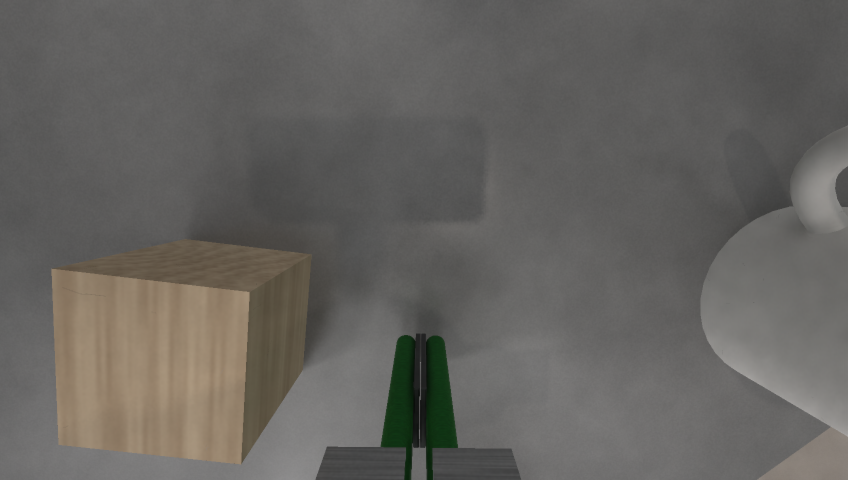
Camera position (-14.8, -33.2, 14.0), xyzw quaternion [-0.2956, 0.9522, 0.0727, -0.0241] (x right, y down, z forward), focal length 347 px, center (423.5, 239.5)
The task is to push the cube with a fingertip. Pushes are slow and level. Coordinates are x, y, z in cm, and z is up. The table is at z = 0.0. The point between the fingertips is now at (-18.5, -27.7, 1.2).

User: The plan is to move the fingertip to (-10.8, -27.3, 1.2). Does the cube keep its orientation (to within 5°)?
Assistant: No

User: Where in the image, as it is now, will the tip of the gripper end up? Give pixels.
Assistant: (246, 257)

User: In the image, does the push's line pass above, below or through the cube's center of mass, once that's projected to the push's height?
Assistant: Above it
